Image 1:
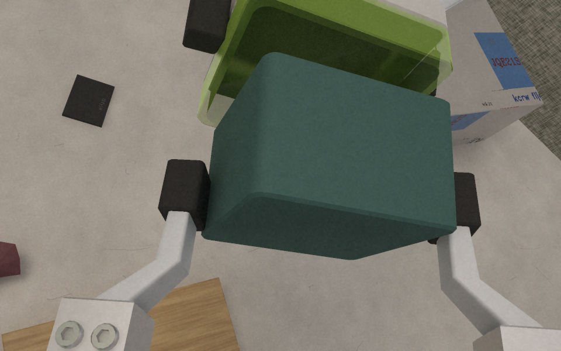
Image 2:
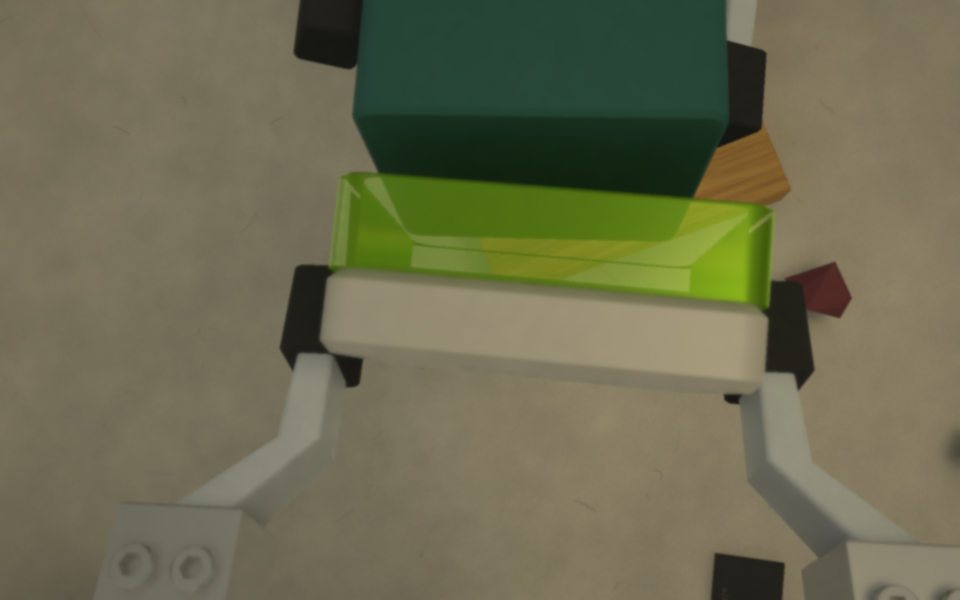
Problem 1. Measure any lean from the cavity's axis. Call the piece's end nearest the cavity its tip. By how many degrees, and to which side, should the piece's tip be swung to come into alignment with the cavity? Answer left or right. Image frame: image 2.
3 degrees, left

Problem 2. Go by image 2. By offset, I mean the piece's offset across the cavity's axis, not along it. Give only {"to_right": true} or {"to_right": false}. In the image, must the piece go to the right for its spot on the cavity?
{"to_right": true}

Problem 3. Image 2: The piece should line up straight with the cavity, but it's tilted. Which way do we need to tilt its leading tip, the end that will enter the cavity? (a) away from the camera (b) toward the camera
a

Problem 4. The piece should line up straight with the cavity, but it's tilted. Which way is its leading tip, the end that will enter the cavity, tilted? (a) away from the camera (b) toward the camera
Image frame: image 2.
b

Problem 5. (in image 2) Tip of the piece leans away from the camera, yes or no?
No
